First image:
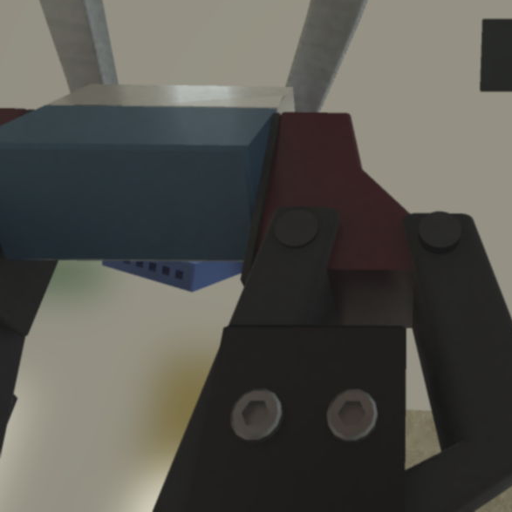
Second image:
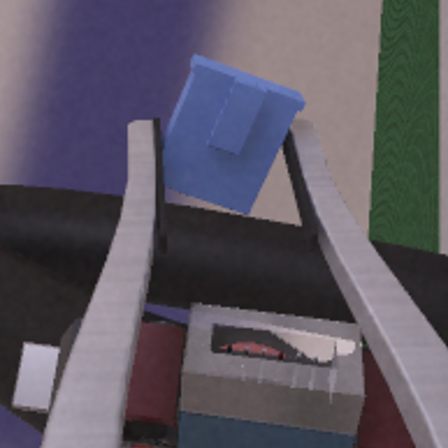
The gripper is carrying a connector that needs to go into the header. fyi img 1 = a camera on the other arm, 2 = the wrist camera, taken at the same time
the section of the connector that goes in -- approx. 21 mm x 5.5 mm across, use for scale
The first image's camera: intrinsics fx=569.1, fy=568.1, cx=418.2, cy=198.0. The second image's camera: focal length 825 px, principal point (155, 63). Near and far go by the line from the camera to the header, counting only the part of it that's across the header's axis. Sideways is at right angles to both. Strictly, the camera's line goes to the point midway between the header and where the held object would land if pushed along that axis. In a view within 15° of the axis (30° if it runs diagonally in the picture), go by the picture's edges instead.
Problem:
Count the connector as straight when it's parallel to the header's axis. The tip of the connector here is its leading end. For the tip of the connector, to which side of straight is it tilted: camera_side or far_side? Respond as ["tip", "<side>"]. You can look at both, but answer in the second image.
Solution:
["tip", "camera_side"]

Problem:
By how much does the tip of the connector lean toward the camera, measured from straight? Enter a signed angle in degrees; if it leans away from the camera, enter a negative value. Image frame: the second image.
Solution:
19°

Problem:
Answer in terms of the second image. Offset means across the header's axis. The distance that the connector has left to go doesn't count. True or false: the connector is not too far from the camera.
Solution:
False

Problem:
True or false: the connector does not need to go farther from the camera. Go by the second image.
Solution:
True

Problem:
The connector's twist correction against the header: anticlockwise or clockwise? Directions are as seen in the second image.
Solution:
The twist correction is clockwise.

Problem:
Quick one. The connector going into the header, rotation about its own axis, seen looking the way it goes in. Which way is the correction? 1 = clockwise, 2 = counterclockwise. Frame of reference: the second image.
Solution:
1

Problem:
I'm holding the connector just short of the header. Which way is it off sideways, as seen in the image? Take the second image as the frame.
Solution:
Left.

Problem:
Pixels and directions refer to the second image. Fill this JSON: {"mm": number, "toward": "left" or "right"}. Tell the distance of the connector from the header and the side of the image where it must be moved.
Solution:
{"mm": 17, "toward": "right"}

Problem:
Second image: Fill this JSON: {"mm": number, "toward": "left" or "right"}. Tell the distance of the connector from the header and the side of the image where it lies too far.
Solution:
{"mm": 17, "toward": "left"}

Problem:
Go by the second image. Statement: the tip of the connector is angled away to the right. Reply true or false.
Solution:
false
